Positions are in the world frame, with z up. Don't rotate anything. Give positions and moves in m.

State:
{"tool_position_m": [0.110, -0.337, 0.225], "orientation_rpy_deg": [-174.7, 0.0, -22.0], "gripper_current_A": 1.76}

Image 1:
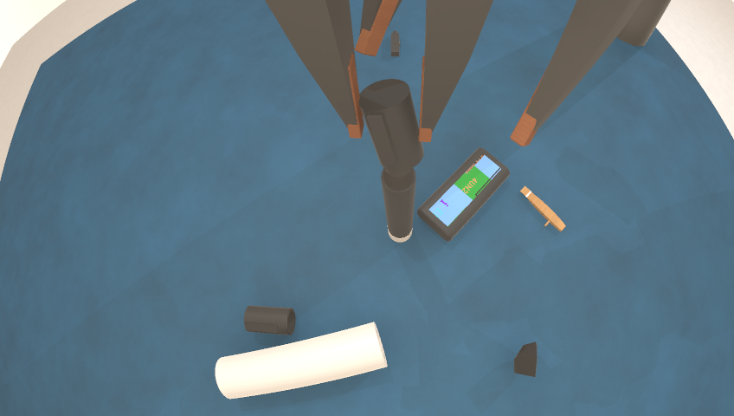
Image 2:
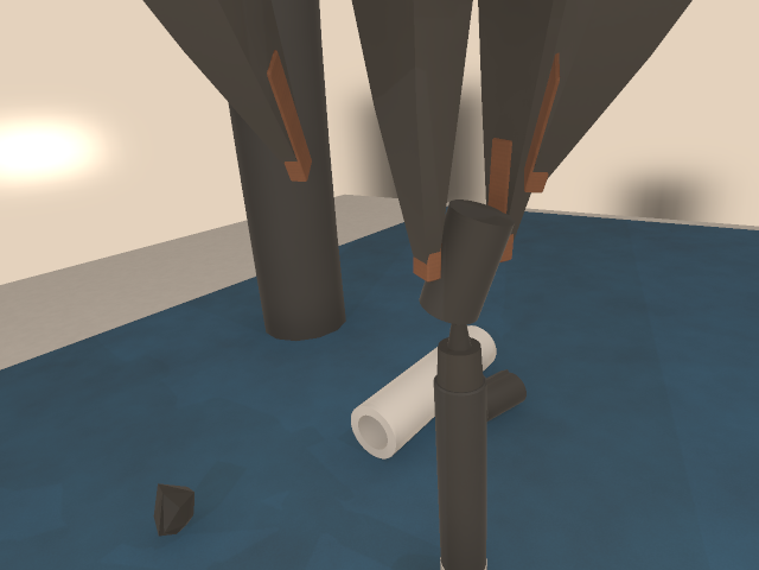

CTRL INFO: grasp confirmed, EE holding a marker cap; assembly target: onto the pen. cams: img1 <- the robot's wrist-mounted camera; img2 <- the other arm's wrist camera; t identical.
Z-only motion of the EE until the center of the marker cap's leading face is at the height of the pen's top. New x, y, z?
[0.110, -0.337, 0.220]
